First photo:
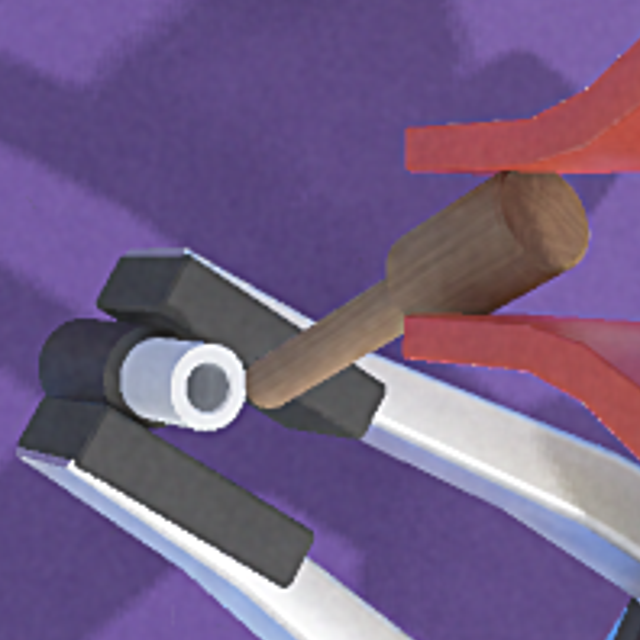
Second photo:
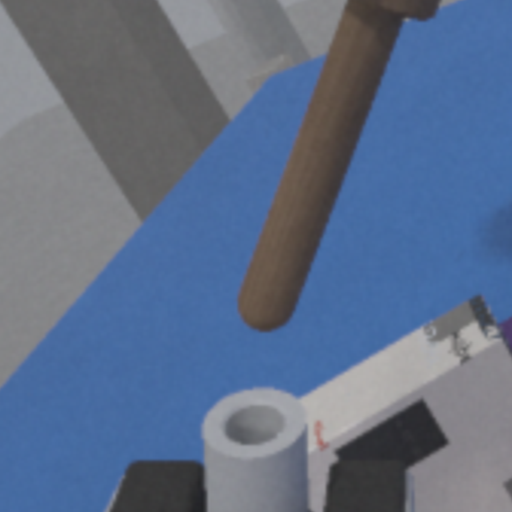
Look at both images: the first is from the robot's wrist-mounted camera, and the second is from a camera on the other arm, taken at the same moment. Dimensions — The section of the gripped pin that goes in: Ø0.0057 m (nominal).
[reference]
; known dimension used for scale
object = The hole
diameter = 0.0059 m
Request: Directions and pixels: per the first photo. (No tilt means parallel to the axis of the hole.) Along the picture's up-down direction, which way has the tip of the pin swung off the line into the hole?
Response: Downward

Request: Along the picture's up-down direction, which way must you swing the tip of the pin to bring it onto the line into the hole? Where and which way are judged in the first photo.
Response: Upward
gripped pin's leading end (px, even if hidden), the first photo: [256, 390]
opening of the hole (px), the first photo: [208, 387]
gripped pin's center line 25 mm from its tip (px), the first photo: [378, 315]
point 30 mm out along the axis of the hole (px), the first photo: [348, 410]
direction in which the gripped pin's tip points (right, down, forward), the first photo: [-0.49, 0.40, 0.78]
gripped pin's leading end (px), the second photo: [257, 327]
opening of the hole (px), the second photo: [255, 421]
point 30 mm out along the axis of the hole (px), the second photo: [243, 146]
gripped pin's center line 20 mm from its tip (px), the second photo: [328, 137]
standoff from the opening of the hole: 10.8 mm
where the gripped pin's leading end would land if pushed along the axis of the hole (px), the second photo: [261, 421]
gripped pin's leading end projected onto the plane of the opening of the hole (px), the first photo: [210, 382]
